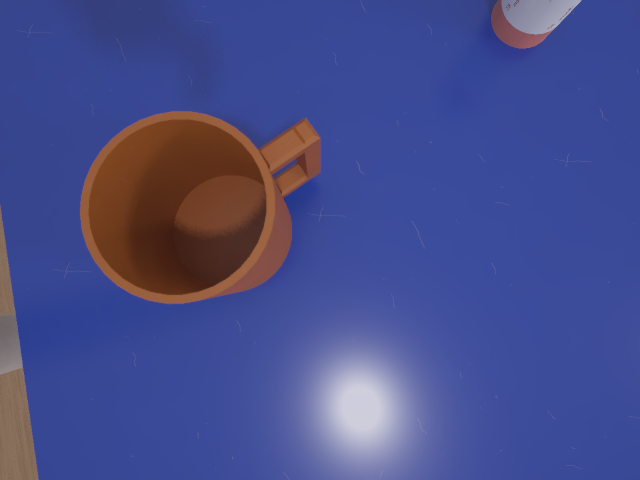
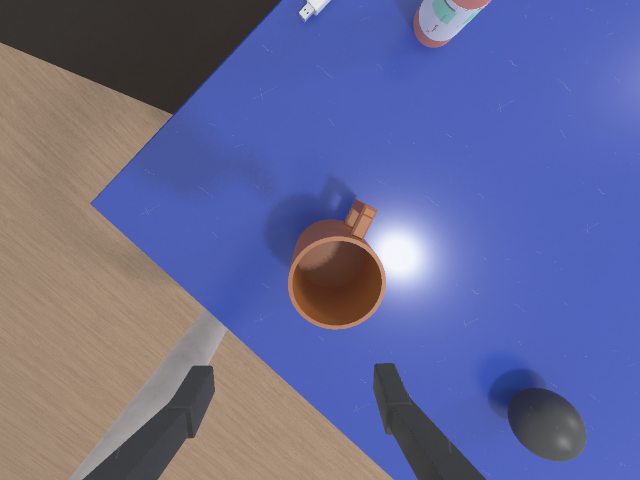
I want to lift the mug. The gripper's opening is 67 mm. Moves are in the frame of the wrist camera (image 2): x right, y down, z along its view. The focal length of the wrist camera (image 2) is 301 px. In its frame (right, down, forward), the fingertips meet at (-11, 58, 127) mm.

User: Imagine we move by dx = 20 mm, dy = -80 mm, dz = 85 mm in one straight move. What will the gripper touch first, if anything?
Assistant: Nothing

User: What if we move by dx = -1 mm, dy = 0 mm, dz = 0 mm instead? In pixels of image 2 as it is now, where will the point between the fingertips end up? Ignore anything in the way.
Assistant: (291, 377)

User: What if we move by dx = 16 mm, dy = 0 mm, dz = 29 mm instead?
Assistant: (330, 352)

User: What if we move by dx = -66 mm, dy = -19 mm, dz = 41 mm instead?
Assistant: (182, 309)
